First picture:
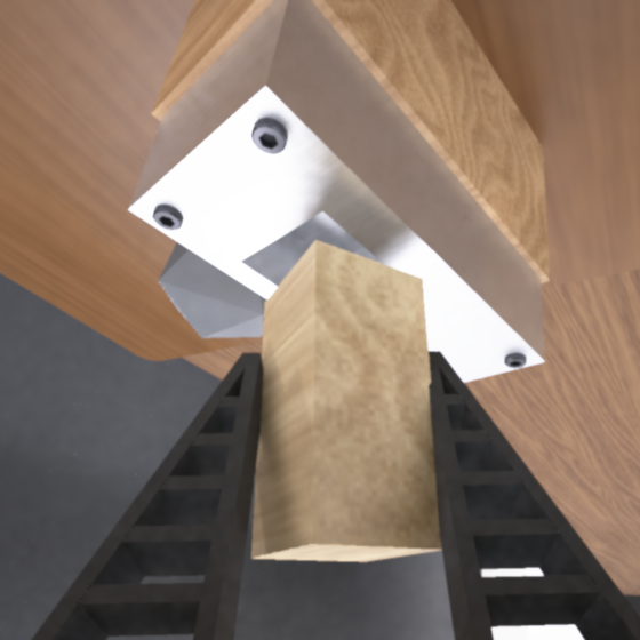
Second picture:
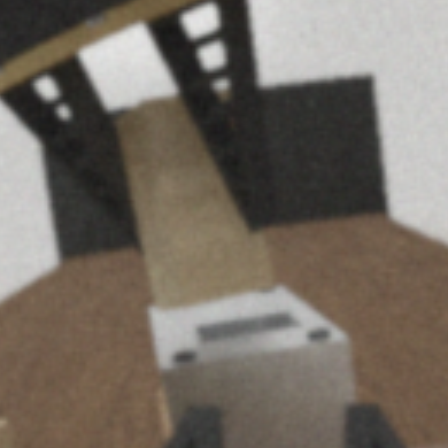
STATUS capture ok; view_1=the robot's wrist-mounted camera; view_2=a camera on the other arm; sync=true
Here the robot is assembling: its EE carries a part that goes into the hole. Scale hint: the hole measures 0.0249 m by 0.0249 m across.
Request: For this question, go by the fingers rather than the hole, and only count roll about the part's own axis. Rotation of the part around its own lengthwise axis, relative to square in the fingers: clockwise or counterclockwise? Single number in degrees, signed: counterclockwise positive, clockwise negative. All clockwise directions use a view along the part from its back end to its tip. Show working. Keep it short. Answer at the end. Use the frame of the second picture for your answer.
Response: Across its tip, its midline runs from (171, 310) to (256, 290)
Square in the fingers, that would run from (185, 307) to (241, 292)
So it's rolled about 30° clockwise
Answer: -30
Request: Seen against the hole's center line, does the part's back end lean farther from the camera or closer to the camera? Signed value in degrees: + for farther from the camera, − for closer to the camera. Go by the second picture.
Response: 6
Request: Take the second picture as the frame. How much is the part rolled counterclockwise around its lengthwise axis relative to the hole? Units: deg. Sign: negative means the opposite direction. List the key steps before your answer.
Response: Across its tip, its midline runs from (171, 310) to (256, 290)
Matched to the hole, that would run from (169, 310) to (259, 289)
So it's rolled about 17° counterclockwise
Answer: 17
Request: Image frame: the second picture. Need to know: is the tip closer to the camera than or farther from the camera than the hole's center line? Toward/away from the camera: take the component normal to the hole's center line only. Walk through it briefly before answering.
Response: The second picture: tip at (214, 300), hole at (246, 325)
The first picture: tip at (341, 290), hole at (322, 271)
Let g be the gap along the axis, d the offset away from the second picture's camera, and s the offset to the right in the second picture
s ≈ -6.9 mm
In the second picture it looks 7.5 mm out along the axis: 0.98 g + 0.18 d = 7.5
In the first picture it looks 4.2 mm across the axis (right is positive): 0.72 d - 0.7 s = 4.2
Solving: g = 7.8 mm, d = -0.9 mm
Answer: Closer
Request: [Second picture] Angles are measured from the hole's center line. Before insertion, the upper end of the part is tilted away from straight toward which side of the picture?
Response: Left
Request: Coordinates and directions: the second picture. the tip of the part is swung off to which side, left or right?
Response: right
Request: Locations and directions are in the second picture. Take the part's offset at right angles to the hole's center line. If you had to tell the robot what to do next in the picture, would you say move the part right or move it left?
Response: I'd say move it right.
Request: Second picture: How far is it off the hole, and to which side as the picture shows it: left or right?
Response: 6.9 mm to the left
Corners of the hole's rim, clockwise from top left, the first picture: (239, 261), (322, 211), (404, 282), (322, 317)
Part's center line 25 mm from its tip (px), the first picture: (342, 409)
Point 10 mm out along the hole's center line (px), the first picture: (316, 311)
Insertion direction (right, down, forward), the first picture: [0.10, -0.91, 0.41]
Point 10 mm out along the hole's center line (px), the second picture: (240, 286)
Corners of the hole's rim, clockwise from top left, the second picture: (193, 326), (287, 310), (304, 325), (200, 343)
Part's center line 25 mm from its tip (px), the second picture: (193, 201)
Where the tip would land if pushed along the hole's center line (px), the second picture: (219, 330)
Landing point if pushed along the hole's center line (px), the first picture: (345, 259)
